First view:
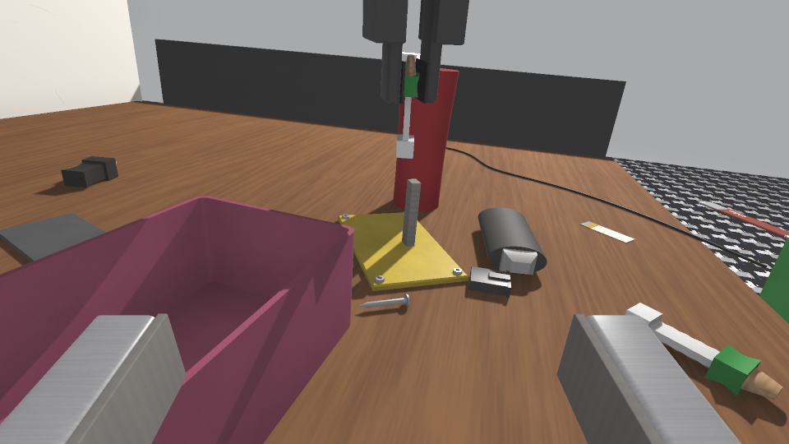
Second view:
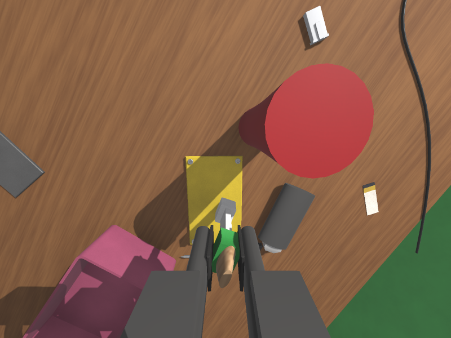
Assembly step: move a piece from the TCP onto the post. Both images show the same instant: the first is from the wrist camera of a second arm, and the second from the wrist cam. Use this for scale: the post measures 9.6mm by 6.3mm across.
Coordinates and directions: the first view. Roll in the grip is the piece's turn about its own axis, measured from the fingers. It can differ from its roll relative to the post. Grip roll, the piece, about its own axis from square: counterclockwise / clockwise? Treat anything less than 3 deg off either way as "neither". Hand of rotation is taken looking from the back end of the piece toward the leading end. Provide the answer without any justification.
clockwise
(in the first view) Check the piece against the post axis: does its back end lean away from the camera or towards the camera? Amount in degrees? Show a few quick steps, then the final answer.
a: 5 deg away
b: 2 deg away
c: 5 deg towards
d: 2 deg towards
If it were straight, the piece would be seen about 76° from end-on
It's seen about 71° from end-on
Its back end leans 76 - 71 = 5° towards the camera, so its leading end points away from the camera
Answer: c
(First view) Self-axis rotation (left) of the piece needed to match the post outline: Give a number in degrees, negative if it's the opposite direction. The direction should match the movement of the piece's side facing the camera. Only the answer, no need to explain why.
-20
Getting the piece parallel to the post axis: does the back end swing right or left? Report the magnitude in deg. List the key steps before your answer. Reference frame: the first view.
Leading end at (404,154)
50 mm back along its center line: (409,82)
If it were straight, that would be at (410,81)
The difference has a component of 1.4 px left
At about 1.5 px/mm, that's 1.4 / 1.5 = 0.9 mm
Its back end leans asin(0.9 / 50) = 1° that way, so its leading end points right
Answer: 1 deg right
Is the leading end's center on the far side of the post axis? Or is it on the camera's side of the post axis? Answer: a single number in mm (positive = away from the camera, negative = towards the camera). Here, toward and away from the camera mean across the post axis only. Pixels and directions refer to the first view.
23.7
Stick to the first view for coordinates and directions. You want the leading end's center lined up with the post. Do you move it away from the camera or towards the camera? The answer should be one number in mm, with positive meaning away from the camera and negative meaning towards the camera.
-23.7
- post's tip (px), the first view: (414,181)
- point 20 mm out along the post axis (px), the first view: (417,152)
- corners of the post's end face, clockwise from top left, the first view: (407,179), (416,178), (421,183), (412,183)
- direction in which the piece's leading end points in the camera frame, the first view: [-0.05, 0.88, 0.47]
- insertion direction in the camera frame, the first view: [-0.08, 0.92, 0.39]
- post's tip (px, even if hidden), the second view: (224,227)
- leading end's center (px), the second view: (225,207)
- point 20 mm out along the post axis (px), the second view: (225,240)
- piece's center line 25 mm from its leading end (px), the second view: (225,225)
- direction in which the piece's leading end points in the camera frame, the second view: [0.00, -0.29, 0.96]
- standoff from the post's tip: 11.7 mm
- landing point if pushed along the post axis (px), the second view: (224,201)
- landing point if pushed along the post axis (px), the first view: (403,170)
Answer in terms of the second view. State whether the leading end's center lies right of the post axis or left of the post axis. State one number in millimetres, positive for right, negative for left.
2.9
